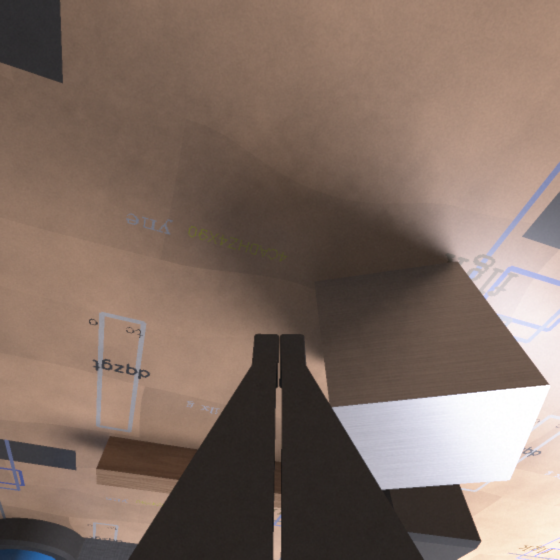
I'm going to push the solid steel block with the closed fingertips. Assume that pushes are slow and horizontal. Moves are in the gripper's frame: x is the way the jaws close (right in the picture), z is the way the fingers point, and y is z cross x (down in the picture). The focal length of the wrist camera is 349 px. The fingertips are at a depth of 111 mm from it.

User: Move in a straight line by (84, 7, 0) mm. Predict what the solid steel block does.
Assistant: It slides, and turns clockwise by about 10° (seen from above).
